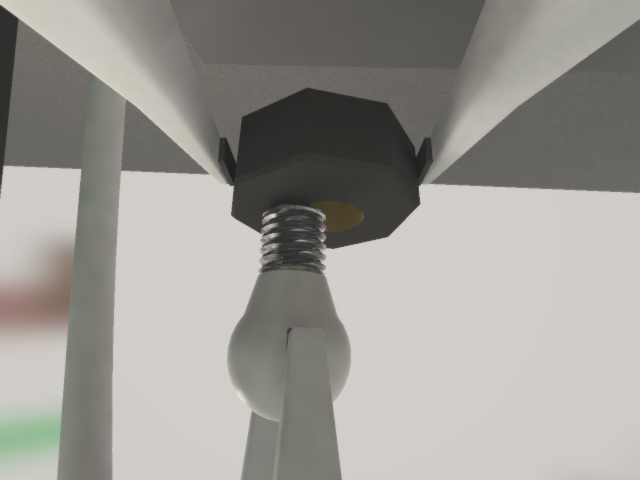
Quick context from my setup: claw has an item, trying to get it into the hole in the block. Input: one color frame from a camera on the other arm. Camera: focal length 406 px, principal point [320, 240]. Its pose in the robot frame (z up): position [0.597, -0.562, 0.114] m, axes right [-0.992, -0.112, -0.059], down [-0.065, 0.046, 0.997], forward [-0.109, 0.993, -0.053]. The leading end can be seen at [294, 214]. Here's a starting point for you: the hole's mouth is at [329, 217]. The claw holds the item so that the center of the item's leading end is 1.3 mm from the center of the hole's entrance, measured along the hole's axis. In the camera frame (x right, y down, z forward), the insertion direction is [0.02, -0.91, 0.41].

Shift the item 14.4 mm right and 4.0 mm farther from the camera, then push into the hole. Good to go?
No. Swing the item's tail end 6° closer to the camera, pivoting on its leading end. Then make that move, and guide it straight in.
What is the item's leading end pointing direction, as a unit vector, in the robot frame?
[0.02, 0.27, -0.96]
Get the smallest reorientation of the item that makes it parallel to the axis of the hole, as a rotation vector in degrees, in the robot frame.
[6, 1, 0]
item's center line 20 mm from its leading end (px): [292, 263]
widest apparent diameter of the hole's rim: 67 px
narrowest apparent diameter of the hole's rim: 31 px
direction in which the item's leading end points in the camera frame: [0.01, -0.95, 0.32]
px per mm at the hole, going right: 2.4
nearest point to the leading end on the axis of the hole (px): [329, 220]
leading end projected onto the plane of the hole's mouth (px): [294, 212]
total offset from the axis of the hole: 15.0 mm
